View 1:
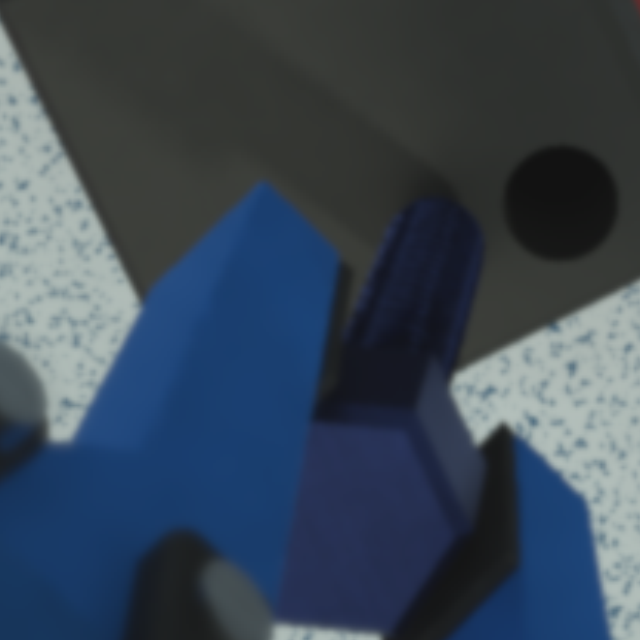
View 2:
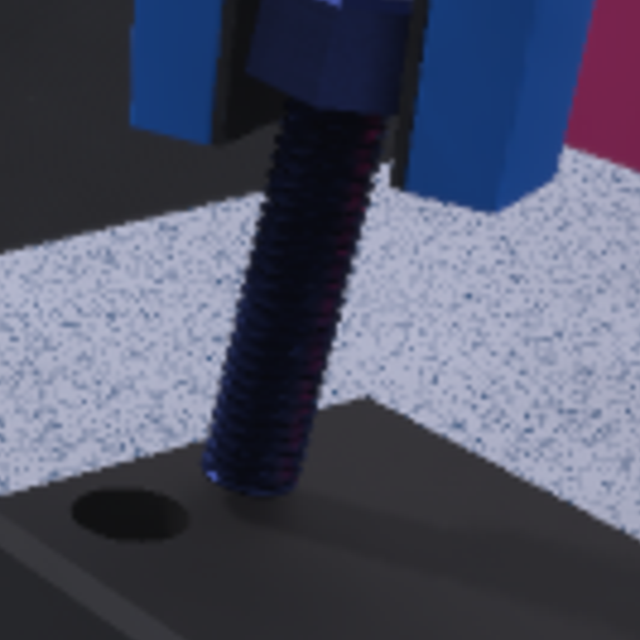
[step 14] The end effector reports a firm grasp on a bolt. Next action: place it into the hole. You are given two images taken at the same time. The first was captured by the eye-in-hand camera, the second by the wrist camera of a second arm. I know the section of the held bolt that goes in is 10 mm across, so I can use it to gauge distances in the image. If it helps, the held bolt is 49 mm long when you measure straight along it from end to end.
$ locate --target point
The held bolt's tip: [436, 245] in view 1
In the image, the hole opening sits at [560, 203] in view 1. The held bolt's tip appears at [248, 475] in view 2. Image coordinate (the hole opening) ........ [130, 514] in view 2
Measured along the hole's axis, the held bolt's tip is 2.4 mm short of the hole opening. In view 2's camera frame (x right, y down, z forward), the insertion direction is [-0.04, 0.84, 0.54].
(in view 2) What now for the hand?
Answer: Swing the bolt's rear end 5° left, pivoting on its tip. Shift the bolt 10.8 mm left and 6.5 mm toward the camera. Then guide it straight in.
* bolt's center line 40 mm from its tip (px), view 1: [363, 459]
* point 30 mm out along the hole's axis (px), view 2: [164, 214]
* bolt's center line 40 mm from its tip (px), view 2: [346, 72]
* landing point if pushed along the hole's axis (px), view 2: [245, 497]
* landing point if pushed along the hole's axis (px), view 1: [437, 235]
